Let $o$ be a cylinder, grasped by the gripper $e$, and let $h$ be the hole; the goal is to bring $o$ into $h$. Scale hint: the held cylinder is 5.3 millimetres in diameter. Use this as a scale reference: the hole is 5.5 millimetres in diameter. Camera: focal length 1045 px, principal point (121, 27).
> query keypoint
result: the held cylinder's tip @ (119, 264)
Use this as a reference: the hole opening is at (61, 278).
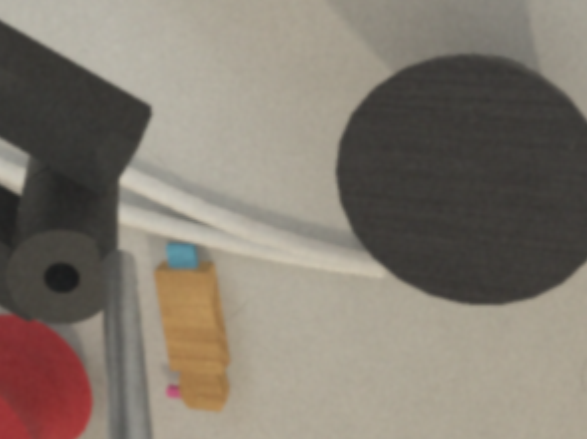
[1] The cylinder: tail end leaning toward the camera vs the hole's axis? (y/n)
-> yes
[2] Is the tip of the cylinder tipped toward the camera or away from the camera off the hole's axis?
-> away
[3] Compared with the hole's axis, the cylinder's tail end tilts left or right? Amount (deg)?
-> right, 1 deg
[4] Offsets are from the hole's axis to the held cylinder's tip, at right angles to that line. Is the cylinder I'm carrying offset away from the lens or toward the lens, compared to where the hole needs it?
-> It's offset toward the lens.
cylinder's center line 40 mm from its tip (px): (128, 418)
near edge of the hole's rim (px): (62, 262)
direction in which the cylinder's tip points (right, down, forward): [-0.03, -0.21, 0.98]
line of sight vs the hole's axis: 35 deg
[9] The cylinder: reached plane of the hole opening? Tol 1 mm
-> yes
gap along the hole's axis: 0.5 mm
